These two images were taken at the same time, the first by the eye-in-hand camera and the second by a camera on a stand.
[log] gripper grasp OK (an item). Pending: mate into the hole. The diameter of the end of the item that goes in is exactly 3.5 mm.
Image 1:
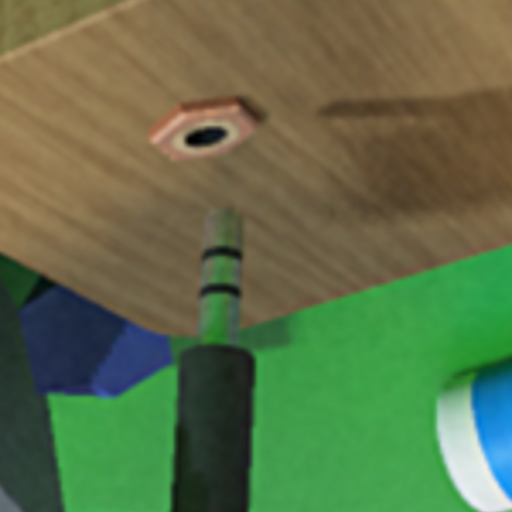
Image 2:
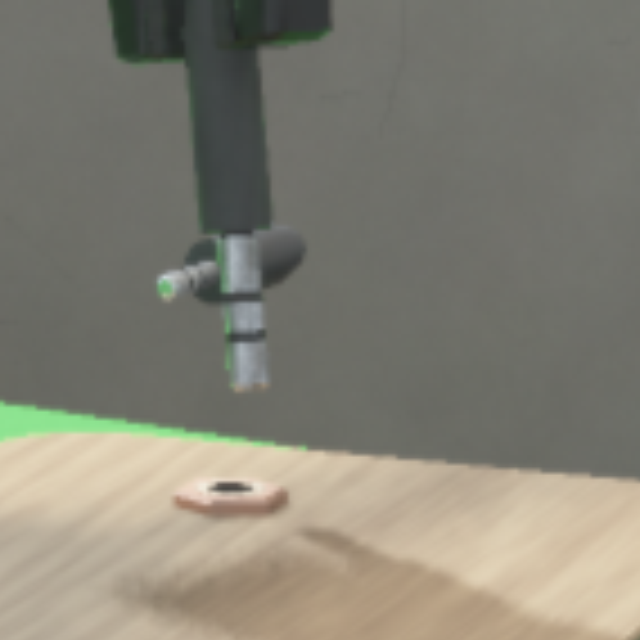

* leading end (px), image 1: x=224, y=212
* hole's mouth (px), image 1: x=205, y=136
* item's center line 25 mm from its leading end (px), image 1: x=211, y=481
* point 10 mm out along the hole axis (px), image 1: x=224, y=237
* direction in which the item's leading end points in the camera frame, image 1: [0.09, -0.94, 0.33]
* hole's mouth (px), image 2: x=230, y=488
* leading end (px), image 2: x=250, y=390
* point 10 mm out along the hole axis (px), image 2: x=231, y=377
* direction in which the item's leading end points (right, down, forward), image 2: [0.08, 1.00, -0.01]
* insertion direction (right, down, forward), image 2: [0.00, 0.98, 0.21]
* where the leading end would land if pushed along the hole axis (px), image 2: x=249, y=485
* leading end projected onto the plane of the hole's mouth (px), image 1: x=208, y=125
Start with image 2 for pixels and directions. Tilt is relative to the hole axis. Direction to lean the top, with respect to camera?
Toward the camera.
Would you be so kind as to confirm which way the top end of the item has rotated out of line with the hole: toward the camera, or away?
Away
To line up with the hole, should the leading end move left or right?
left
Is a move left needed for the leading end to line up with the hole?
yes
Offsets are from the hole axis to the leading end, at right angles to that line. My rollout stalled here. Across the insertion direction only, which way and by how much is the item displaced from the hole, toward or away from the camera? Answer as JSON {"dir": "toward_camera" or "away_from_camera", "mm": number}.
{"dir": "away_from_camera", "mm": 1.3}
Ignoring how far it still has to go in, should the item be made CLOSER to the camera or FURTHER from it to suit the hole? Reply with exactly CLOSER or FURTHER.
CLOSER
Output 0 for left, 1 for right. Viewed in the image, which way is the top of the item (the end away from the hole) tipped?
0
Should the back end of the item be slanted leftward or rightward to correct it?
It should be slanted rightward.
